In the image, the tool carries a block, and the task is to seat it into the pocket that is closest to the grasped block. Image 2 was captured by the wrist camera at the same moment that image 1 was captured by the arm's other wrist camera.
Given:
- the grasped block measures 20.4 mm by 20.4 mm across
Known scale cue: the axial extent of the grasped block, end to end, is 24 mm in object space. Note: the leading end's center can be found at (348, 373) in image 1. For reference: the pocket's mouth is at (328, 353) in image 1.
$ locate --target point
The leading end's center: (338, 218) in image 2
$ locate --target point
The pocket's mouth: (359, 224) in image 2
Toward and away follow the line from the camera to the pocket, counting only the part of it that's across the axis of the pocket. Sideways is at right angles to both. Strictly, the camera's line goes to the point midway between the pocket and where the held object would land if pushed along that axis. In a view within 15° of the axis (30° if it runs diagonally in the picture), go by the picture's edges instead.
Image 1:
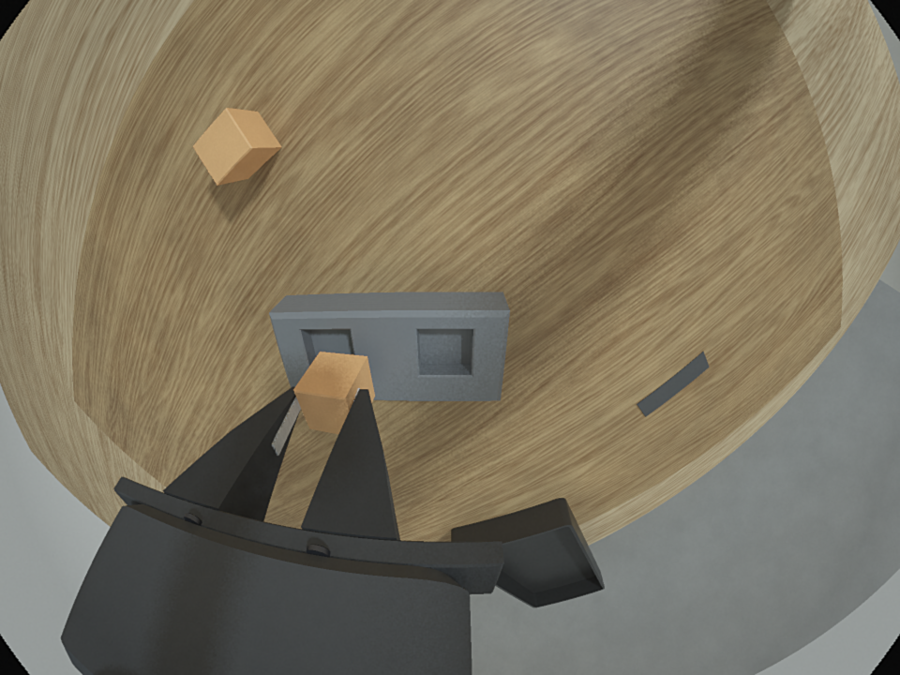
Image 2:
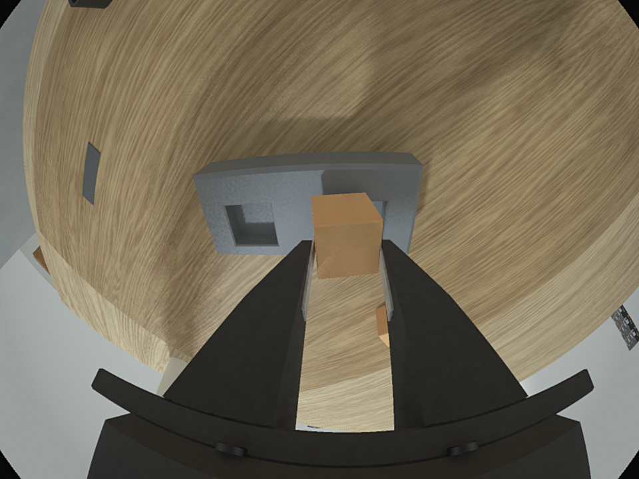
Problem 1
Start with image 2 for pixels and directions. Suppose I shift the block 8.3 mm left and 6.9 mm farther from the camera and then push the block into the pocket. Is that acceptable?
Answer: Not yet. That move goes the wrong way. Swing the block's tail end 8.1° left and 3.3° farther from the camera, pivoting on its leading end. Move the block 8.3 mm right and 6.9 mm farther from the camera. Then push it straight in.
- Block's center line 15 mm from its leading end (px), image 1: (334, 399)
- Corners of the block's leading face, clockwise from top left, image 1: (322, 352), (366, 356), (374, 393), (332, 388)
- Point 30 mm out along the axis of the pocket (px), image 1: (304, 400)
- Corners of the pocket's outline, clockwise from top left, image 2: (333, 202), (386, 201), (382, 244), (334, 245)
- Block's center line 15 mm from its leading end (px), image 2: (344, 237)
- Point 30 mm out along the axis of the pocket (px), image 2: (365, 274)
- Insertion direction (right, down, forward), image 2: [0.07, -0.59, 0.81]
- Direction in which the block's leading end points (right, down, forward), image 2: [-0.06, -0.52, 0.85]
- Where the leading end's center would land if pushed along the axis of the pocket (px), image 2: (338, 211)
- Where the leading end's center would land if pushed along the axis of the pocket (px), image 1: (351, 366)
